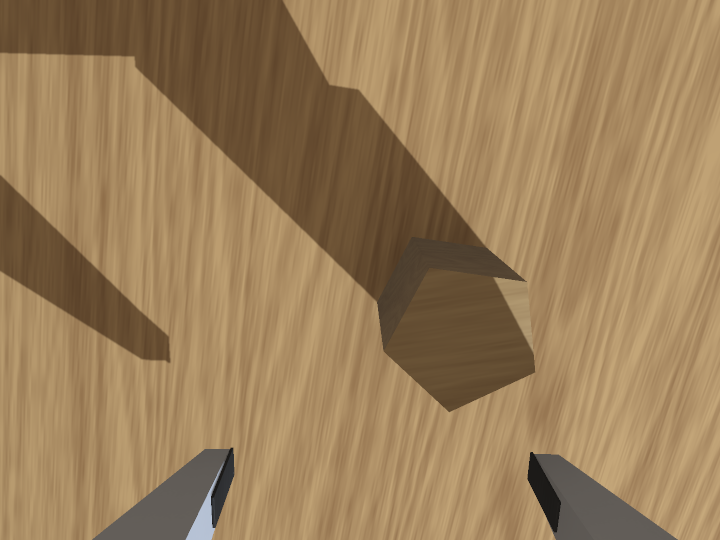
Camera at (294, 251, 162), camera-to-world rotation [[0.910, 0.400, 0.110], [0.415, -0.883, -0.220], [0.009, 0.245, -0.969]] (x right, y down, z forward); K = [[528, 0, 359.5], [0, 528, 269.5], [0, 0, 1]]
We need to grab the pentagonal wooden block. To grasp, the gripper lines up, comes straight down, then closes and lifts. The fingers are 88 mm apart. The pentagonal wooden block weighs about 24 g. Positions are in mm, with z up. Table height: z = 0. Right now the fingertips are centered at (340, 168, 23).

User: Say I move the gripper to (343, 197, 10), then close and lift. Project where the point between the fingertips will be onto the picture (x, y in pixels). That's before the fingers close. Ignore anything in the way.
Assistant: (425, 365)

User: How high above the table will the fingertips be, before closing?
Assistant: 10 mm

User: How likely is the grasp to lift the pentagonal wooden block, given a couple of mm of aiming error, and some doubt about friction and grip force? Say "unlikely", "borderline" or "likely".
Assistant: unlikely

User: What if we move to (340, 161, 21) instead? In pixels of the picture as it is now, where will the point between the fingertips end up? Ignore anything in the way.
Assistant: (371, 476)

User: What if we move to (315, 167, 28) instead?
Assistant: (301, 444)
